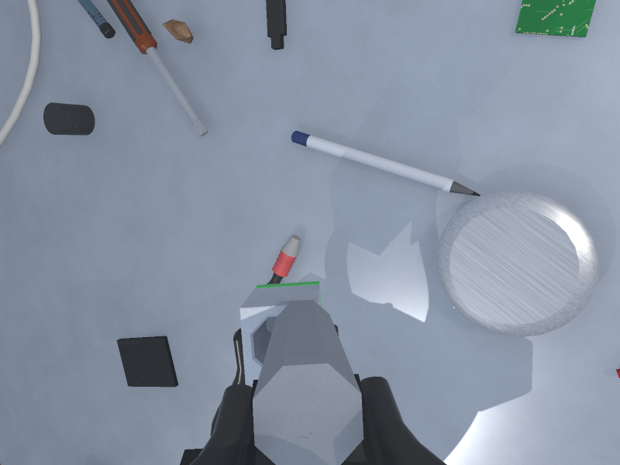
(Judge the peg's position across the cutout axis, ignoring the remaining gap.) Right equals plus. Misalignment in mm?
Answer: 7 mm
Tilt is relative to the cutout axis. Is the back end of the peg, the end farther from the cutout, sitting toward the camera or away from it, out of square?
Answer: Toward the camera
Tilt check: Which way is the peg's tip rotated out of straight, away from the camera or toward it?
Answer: The tip is rotated 5° away from the camera.
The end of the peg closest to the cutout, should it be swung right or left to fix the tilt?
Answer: It should be swung right.
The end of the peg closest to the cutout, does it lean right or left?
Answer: It leans left.
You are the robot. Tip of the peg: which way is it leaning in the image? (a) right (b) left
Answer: b
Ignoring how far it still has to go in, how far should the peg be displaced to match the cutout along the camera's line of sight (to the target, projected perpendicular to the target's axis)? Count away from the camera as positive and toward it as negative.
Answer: +11 mm
